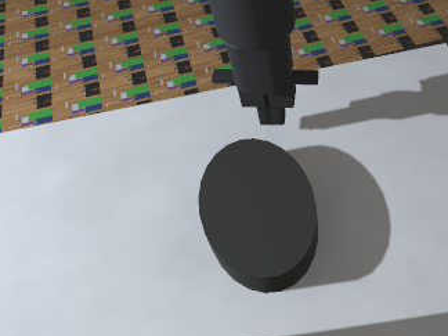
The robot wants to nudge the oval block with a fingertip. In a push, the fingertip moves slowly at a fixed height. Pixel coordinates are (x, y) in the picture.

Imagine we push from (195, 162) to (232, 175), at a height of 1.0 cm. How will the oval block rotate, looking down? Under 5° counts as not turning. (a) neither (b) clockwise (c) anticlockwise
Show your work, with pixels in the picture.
In the picture, it goes mostly right.
The center of mass is at (259, 210).
The push's line passes above the center of mass.
Pushing right, above the center of mass, turns it clockwise.
Answer: b
